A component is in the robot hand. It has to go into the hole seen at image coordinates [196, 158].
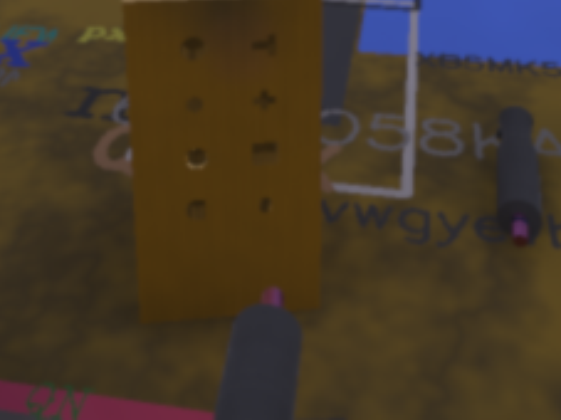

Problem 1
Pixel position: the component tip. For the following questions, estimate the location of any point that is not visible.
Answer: (273,296)
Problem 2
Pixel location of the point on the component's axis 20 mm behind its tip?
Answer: (255,407)
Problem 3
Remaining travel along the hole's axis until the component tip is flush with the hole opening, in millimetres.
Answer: 38 mm
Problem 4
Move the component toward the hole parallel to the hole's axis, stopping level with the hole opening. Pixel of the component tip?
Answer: (257,151)
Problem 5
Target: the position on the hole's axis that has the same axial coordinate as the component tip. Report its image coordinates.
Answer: (195,306)
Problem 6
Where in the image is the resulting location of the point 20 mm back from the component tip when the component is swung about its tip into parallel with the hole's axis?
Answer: (285,412)
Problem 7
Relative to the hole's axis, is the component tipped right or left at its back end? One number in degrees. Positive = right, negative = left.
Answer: -11.6
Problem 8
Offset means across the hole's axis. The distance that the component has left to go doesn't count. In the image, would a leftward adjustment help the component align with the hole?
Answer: Yes
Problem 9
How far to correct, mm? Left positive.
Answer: 12 mm
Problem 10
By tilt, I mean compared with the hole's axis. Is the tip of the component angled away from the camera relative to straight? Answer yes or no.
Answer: yes
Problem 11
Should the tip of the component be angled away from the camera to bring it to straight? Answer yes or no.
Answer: no
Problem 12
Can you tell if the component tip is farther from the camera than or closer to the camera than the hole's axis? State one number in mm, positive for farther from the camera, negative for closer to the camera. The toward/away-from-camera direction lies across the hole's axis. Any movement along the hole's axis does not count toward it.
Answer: 0
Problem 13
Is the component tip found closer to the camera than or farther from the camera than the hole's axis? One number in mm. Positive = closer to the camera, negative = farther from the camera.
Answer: 0
